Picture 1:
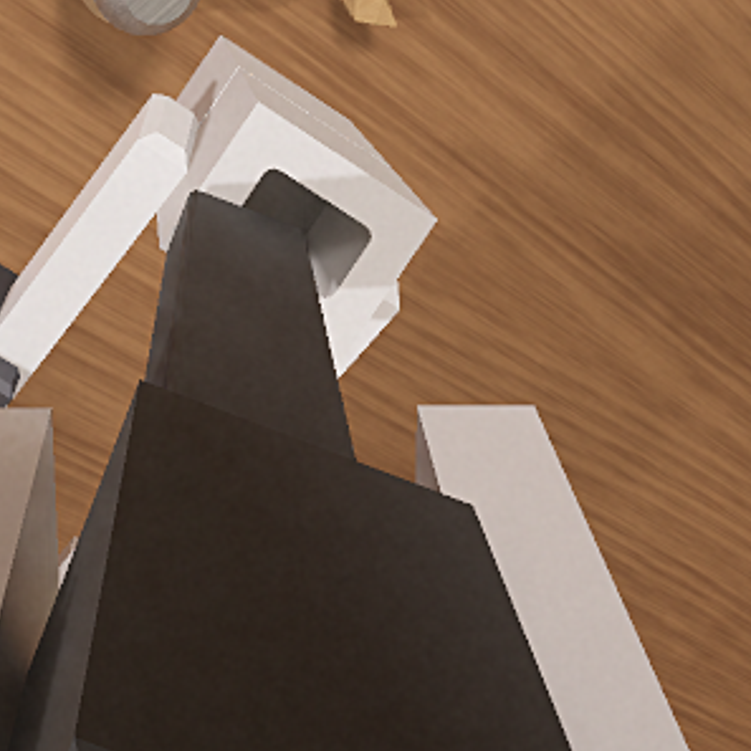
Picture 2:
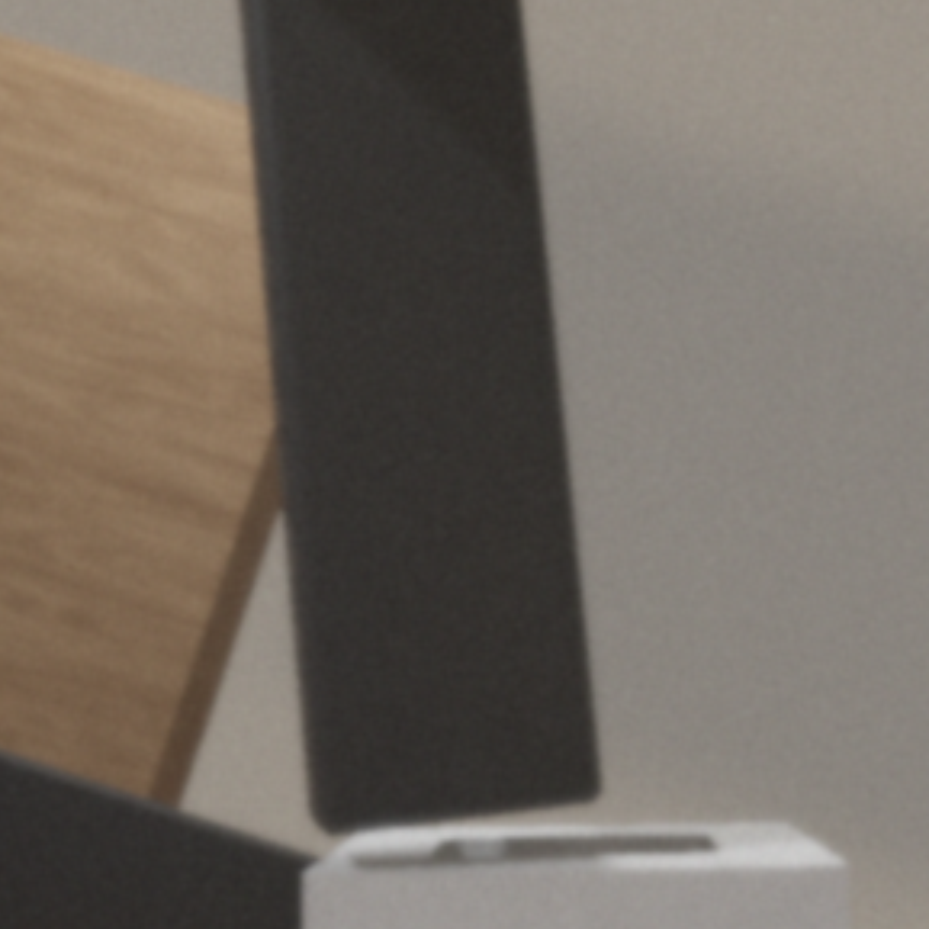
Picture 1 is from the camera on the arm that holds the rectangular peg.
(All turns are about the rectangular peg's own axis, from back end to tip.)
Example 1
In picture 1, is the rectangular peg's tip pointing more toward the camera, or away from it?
Away
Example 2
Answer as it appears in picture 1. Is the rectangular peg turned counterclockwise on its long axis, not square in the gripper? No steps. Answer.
No
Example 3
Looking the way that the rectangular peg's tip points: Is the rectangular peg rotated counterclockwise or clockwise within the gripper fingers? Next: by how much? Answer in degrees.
Clockwise, 21°
